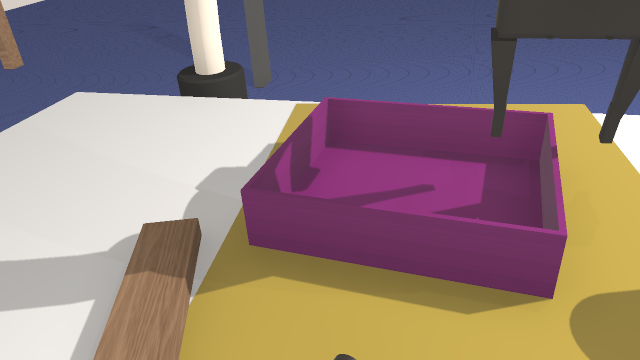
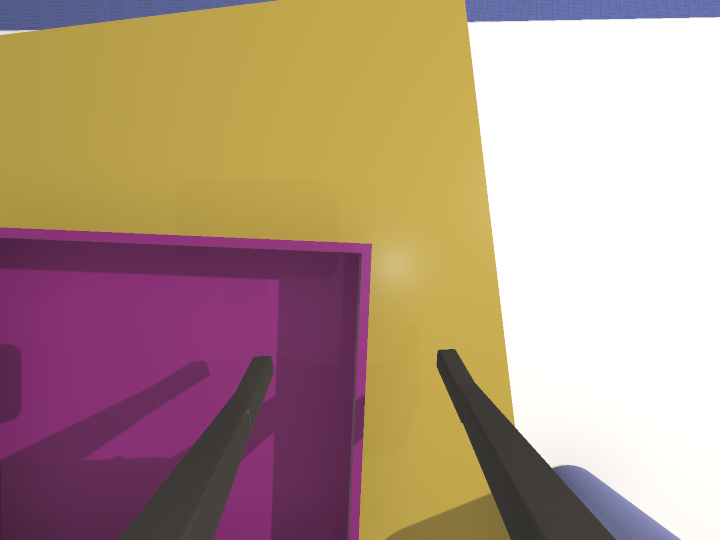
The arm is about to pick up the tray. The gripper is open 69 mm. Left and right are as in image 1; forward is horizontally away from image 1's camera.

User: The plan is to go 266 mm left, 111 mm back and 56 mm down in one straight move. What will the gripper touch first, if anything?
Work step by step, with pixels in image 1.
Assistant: Path of the gripper's tip: (549, 136) to (184, 312)
Height above the table: 47 mm to -9 mm
After 40 mm, a finger hits the tray at (555, 157).
Answer: The tray
